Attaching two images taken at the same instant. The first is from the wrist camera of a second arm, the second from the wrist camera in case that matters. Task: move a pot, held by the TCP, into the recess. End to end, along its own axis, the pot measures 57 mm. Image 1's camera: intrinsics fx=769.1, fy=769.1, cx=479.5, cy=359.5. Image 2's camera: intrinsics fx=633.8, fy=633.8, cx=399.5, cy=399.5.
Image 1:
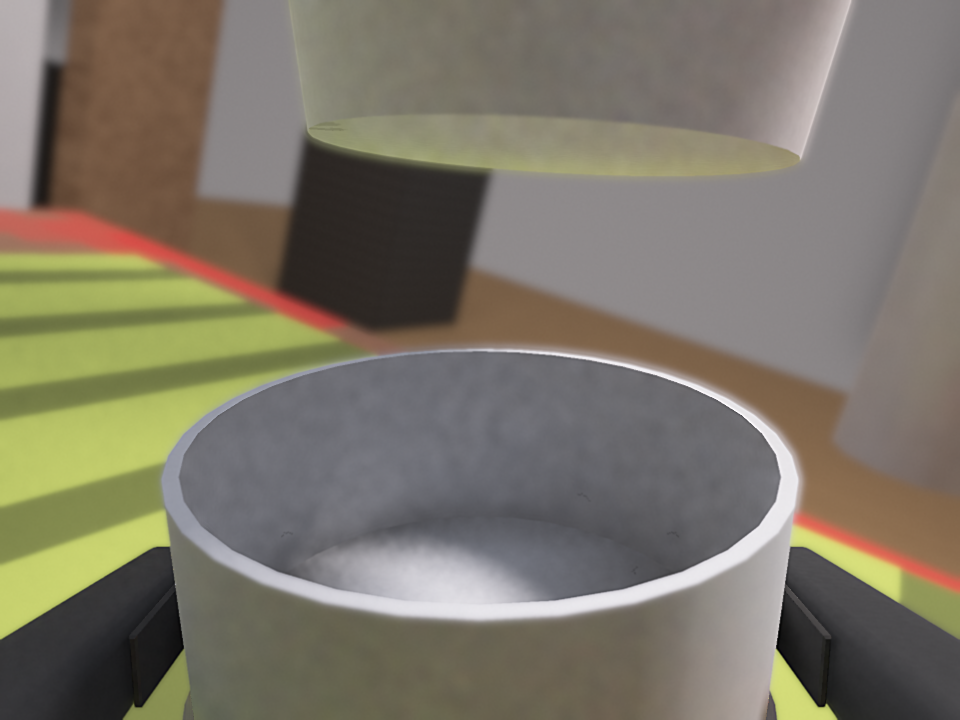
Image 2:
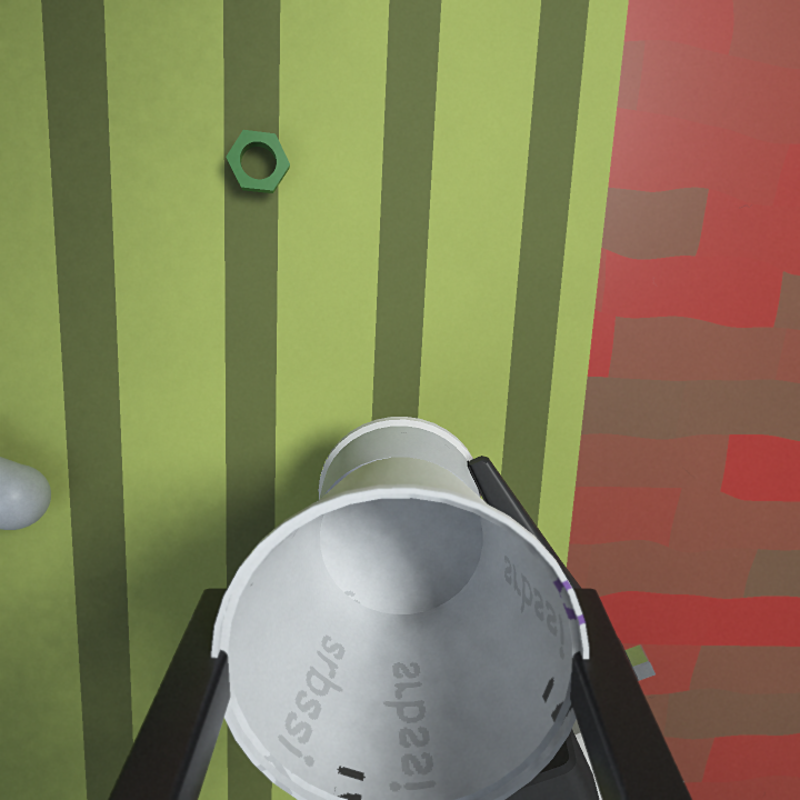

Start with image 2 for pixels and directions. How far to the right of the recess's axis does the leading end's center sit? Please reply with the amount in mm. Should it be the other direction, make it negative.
0.4
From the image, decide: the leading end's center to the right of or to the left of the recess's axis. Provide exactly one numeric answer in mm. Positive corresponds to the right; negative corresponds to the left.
0.4
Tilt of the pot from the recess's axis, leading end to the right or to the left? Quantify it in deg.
0°
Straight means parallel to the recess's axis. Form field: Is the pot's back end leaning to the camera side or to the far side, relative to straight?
The back end leans 9° to the camera side.
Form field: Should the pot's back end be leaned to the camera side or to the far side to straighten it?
The back end should be leaned 9° to the far side.
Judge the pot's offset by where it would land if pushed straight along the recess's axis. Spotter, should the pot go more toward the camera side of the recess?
No
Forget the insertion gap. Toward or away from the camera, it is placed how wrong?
Too much toward the camera
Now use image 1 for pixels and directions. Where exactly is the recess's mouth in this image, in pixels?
[480, 433]
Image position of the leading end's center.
[548, 153]
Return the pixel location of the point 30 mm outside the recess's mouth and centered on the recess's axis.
[480, 85]
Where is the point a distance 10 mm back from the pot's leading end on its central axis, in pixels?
[556, 46]
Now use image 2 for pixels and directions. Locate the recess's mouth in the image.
[399, 534]
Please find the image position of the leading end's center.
[401, 538]
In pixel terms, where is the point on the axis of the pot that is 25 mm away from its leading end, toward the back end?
[400, 582]
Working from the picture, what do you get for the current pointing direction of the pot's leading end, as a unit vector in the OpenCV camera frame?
[0.01, -0.20, 0.98]
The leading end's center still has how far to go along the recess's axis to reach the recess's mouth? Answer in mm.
24.1 mm
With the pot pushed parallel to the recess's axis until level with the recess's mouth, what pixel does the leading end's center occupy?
[401, 494]
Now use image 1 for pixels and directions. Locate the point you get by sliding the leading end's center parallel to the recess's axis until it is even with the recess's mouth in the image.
[542, 387]
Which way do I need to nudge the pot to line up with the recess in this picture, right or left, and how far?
Left, 6.0 mm
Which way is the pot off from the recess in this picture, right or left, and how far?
Right, 6.0 mm
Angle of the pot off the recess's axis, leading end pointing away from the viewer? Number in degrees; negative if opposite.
-9
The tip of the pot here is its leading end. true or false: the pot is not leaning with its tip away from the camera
true
